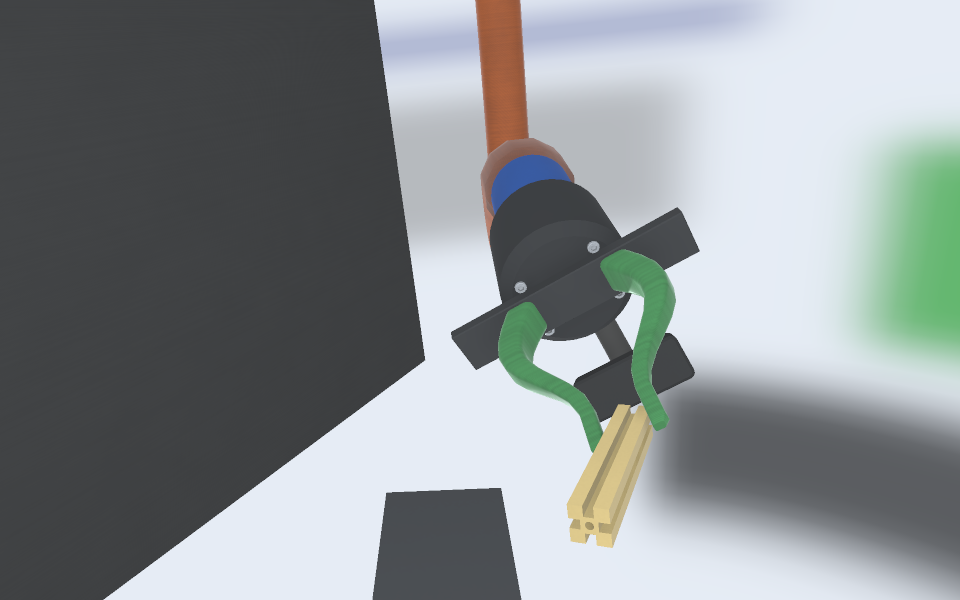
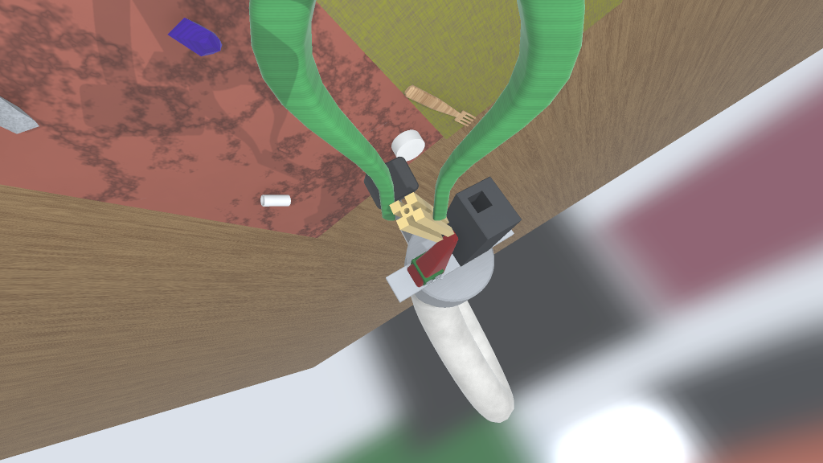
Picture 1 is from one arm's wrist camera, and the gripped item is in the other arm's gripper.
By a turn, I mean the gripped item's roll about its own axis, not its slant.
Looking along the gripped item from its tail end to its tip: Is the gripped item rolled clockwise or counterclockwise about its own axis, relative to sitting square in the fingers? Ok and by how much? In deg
counterclockwise, 24°
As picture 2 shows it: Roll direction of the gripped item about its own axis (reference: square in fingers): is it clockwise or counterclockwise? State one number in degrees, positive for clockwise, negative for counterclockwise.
-24
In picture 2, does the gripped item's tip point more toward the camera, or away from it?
away
